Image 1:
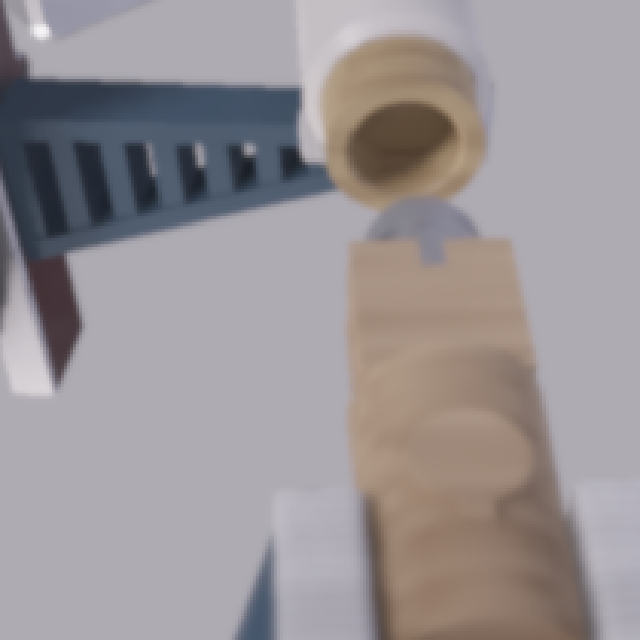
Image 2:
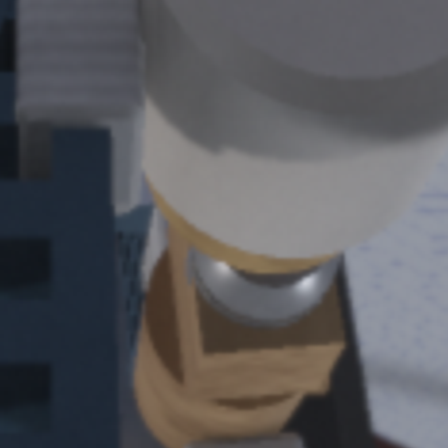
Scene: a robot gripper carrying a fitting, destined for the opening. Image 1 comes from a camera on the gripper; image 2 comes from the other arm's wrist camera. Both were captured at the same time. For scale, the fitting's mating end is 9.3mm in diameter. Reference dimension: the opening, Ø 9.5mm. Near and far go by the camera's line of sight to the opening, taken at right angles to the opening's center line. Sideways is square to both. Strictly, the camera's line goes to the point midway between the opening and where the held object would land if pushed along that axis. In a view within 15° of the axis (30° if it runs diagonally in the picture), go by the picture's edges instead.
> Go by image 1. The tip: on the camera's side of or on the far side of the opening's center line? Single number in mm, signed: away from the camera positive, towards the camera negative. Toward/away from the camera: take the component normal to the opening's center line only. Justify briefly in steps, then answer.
Image 1: tip at (418, 234), opening at (405, 150)
Image 2: tip at (271, 227), opening at (264, 150)
Let g be the gap along the axis, d the offset away from image 1's camera, and s the offset to the right in image 1
s ≈ 0.0 mm
In image 1 it looks 6.6 mm out along the axis: 0.59 g + 0.81 d = 6.6
In image 2 it looks 2.0 mm across the axis (right is positive): -0.96 d - 0.28 s = 2.0
Solving: g = 14.0 mm, d = -2.1 mm
Answer: -2.1
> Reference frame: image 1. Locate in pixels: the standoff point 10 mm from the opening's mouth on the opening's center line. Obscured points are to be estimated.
(417, 223)
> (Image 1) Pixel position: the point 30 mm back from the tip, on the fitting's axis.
(462, 531)
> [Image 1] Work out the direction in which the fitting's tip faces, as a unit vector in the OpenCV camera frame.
[-0.04, -0.70, 0.71]
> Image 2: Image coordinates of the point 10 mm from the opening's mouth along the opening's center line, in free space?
(245, 204)
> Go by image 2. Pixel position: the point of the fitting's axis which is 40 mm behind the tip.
(214, 377)
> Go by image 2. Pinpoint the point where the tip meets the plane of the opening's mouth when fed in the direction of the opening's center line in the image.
(300, 154)
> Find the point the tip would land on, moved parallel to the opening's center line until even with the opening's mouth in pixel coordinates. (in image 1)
(402, 130)
